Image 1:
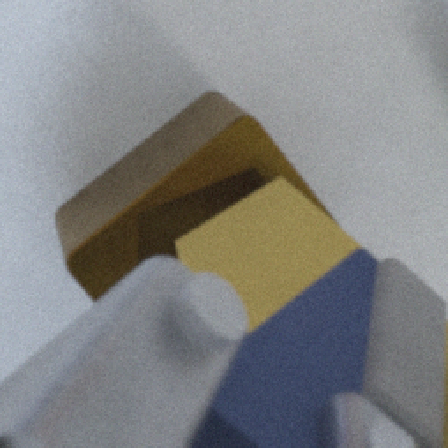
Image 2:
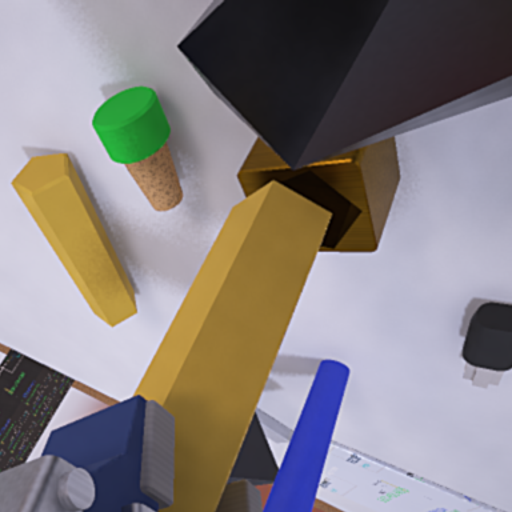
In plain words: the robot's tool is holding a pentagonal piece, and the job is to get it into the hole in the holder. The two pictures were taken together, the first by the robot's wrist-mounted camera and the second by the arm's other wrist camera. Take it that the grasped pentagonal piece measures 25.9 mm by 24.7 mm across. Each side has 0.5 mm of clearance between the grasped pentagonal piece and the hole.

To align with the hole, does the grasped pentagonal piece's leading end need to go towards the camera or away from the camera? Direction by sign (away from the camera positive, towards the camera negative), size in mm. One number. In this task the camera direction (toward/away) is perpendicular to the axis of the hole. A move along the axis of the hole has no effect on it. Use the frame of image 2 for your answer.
0.6

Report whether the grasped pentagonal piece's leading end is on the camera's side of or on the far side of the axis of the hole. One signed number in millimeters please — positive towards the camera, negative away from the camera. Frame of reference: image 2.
0.6

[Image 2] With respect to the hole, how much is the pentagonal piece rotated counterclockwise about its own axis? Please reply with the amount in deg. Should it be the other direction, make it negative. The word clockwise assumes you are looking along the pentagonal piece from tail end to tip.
10

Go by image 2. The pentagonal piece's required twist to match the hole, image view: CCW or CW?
CW
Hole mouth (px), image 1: (223, 266)
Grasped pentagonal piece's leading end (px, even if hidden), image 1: (266, 274)
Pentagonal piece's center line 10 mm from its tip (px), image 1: (282, 294)
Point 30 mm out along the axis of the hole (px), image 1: (270, 332)
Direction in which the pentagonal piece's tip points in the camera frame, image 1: [-0.34, -0.04, 0.94]
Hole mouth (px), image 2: (306, 213)
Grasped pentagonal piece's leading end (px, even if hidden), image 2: (283, 218)
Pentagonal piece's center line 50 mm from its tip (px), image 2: (208, 383)
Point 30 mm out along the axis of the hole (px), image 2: (268, 302)
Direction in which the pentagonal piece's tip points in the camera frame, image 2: [0.42, -0.80, 0.43]
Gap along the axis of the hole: 5.2 mm
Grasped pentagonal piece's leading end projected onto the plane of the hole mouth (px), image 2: (289, 205)
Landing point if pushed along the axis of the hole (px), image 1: (258, 264)
